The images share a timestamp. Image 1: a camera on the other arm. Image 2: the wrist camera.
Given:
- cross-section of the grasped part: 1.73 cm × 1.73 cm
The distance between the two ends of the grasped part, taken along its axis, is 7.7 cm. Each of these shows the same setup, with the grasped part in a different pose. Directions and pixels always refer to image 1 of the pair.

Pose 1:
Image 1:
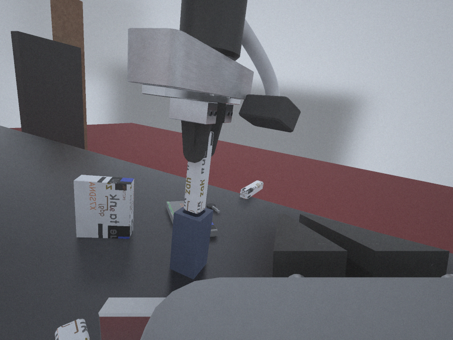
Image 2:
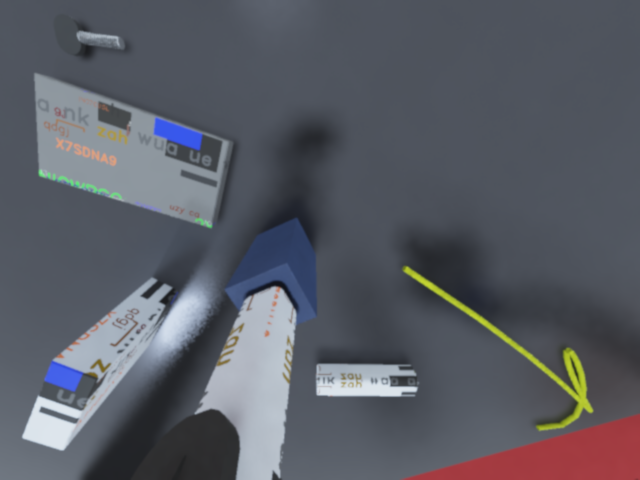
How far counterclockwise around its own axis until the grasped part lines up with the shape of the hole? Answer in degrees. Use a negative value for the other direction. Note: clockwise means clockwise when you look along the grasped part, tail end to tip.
0

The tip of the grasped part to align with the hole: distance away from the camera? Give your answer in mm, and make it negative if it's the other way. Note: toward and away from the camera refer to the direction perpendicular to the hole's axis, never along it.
0

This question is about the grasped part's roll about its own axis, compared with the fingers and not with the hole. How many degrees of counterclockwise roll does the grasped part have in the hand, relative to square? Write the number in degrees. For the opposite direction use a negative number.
0

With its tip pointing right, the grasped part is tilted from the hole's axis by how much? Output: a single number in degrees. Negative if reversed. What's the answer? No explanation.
0
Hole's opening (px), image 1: [194, 211]
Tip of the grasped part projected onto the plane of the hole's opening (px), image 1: [194, 211]

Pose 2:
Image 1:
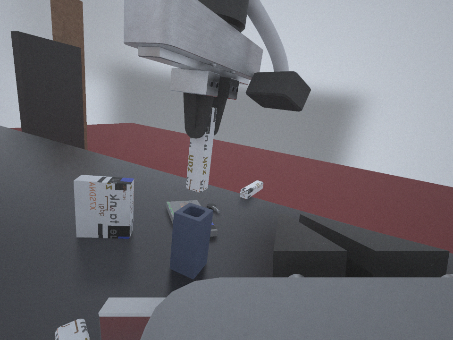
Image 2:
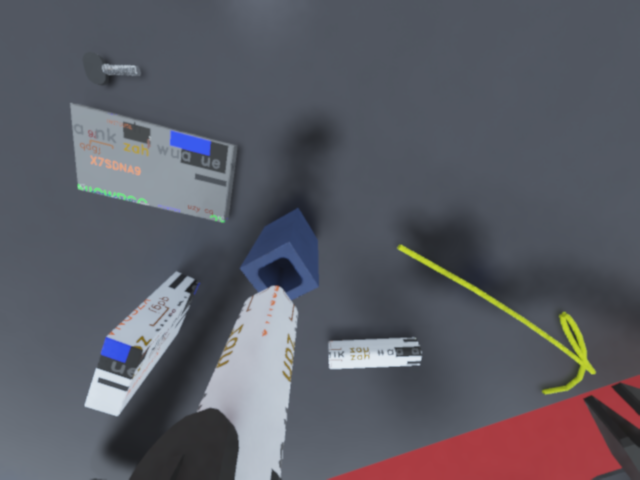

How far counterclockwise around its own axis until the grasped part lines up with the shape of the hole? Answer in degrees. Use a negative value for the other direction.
0

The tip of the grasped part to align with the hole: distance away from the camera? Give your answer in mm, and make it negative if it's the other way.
0

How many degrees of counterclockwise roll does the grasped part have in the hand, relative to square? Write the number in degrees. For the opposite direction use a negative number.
5

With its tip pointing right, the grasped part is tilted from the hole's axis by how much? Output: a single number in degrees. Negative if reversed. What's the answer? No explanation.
0
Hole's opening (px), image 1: [194, 211]
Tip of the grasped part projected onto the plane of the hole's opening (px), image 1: [194, 210]
